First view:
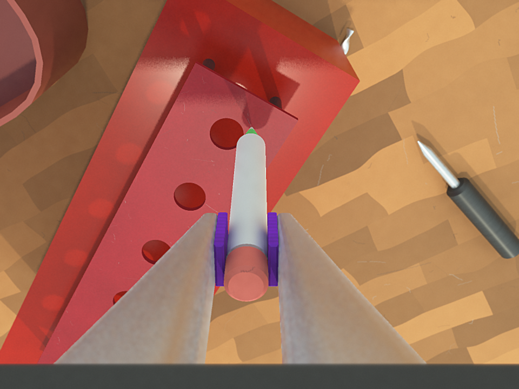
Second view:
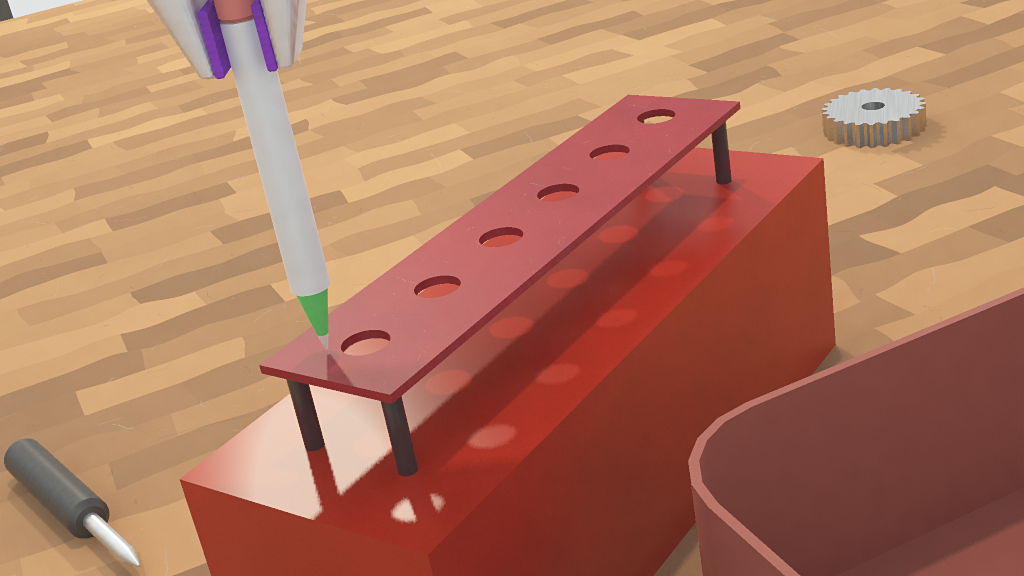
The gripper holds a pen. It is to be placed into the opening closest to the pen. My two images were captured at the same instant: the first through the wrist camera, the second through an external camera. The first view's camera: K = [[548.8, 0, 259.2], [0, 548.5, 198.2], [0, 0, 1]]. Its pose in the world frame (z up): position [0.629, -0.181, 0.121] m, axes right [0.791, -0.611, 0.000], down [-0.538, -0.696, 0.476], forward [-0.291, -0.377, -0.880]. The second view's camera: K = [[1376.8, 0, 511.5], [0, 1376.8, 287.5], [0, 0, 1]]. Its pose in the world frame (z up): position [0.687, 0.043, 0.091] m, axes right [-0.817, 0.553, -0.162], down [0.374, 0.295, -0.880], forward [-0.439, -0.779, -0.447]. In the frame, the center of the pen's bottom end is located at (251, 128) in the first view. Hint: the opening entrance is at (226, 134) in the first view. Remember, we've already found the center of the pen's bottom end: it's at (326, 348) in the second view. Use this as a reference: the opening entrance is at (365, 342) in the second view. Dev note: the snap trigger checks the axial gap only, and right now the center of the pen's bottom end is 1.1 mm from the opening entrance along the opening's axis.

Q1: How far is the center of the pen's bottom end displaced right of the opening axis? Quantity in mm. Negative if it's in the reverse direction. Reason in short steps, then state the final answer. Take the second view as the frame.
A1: Leading end at (326, 348), opening at (365, 342)
Gap along the axis ≈ 1.1 mm
Pushed straight in, it lands at (327, 352)
Its miss has a component of 39.2 px left
Scale that way ≈ 4.18 px/mm
Offset = 39.2 / 4.18 = 9.4 mm
So: -9.4

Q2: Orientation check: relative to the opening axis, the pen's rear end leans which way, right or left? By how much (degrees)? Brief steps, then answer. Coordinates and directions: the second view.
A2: Leading end at (326, 348)
50 mm back along its center line: (277, 156)
If it were straight, that would be at (277, 156)
The difference has a component of 0.0 px left
At about 4.51 px/mm, that's 0.0 / 4.51 = 0.0 mm
Its rear end leans asin(0.0 / 50) = 0° that way
So: 0 degrees
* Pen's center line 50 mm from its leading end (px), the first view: (249, 194)
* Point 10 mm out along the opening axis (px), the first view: (225, 145)
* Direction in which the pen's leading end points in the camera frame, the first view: [0.00, -0.48, 0.88]
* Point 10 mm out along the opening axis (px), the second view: (356, 306)
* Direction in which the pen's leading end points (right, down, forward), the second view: [0.16, 0.88, 0.45]
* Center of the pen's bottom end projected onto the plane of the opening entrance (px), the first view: (251, 127)

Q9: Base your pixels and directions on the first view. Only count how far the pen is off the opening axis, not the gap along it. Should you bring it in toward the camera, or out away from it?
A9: Out away from it

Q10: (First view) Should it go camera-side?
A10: No.

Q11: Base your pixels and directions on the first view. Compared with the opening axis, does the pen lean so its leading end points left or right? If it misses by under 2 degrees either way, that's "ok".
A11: ok
